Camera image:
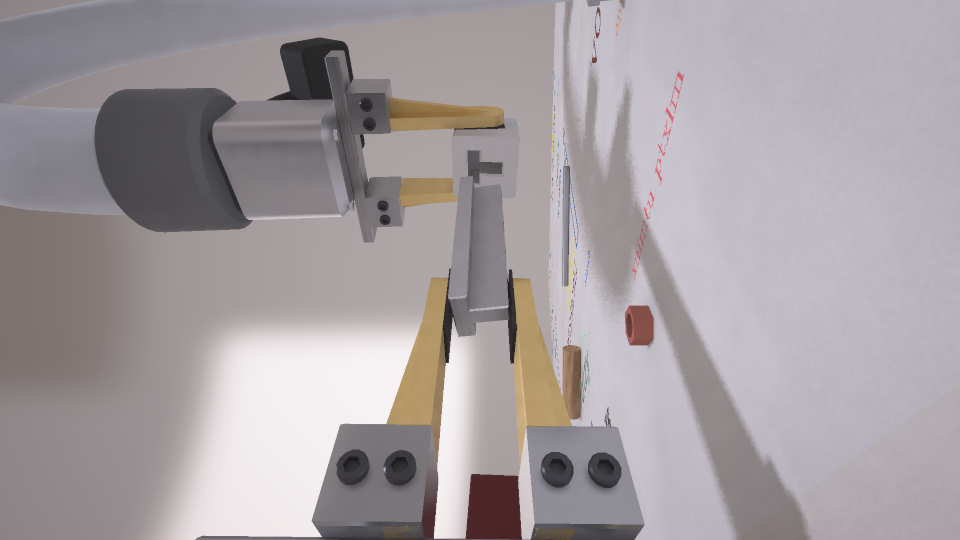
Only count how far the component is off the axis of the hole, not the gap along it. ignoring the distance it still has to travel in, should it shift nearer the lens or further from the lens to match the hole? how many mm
further from the lens, 2 mm

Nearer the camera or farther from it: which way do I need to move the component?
Farther from it.

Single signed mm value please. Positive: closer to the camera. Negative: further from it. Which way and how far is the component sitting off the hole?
2

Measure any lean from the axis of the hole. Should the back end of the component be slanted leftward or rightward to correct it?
It should be slanted leftward.

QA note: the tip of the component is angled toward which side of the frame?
Left

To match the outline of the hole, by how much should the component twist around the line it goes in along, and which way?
Clockwise, 8°.
